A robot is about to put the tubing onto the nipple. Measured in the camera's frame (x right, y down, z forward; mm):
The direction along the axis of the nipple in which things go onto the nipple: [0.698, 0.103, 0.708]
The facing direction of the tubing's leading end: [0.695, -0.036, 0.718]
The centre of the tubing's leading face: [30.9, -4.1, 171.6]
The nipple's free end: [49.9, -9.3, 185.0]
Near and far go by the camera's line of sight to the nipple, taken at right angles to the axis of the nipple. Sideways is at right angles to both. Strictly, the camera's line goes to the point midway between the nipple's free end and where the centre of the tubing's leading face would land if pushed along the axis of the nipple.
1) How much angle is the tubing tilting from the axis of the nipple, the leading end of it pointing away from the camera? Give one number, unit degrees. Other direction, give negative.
+2
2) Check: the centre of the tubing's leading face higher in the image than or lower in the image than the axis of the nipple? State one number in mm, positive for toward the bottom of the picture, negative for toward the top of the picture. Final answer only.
+8
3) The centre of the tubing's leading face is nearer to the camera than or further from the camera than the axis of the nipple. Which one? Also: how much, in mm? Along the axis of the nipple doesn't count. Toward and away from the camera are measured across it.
Further, 2 mm
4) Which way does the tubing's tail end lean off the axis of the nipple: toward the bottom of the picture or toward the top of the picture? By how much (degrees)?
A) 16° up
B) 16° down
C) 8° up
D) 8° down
D
